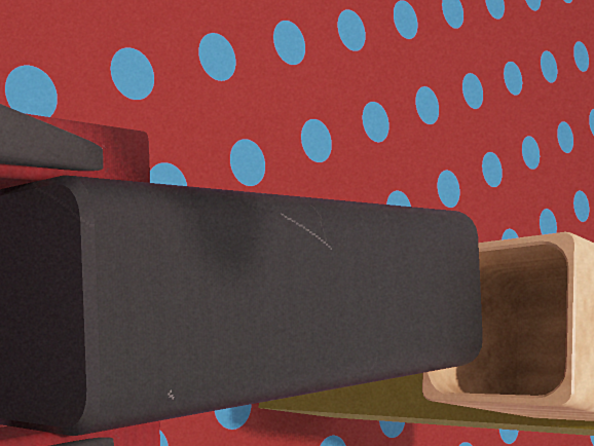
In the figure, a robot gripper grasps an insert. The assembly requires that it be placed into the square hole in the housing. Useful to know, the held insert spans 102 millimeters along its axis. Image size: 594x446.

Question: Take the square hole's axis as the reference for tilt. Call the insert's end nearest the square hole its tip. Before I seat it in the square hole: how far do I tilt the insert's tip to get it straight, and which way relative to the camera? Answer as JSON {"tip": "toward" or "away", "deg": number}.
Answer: {"tip": "toward", "deg": 10}
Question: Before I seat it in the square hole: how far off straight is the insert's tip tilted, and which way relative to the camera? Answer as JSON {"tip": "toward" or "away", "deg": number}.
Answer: {"tip": "away", "deg": 10}
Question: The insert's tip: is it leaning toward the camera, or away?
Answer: away
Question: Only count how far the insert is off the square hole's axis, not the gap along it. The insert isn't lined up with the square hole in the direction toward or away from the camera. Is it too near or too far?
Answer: Too far
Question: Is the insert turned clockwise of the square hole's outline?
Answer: Yes.
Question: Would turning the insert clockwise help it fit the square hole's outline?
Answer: No.
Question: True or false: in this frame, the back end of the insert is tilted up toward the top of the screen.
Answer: False
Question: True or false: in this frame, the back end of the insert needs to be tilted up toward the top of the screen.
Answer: True
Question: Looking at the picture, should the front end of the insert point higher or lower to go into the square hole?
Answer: lower
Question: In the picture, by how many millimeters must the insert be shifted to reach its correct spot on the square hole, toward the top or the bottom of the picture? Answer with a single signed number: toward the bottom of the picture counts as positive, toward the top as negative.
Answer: +2 mm
